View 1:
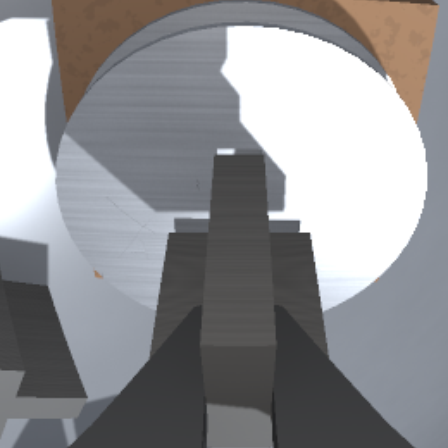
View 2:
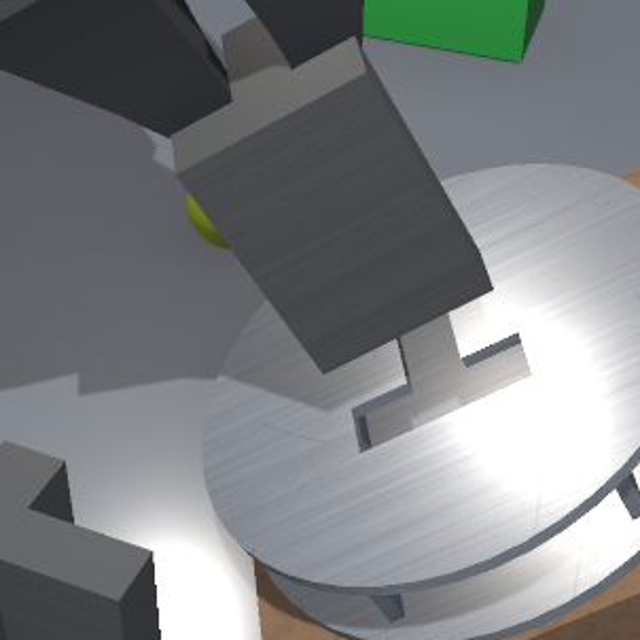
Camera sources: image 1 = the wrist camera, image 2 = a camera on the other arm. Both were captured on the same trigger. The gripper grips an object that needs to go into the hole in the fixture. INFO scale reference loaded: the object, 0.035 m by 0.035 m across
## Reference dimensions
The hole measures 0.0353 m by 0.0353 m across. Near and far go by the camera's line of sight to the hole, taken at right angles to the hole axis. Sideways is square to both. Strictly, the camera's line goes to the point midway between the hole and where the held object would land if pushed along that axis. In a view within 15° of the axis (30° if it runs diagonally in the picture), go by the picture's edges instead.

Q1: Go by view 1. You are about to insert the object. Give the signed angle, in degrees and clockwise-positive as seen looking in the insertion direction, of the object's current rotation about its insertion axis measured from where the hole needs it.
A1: -2°
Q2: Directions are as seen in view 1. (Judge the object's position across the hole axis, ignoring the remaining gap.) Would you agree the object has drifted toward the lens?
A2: Yes
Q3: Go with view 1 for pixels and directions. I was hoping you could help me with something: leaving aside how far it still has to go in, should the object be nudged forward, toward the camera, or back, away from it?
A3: back
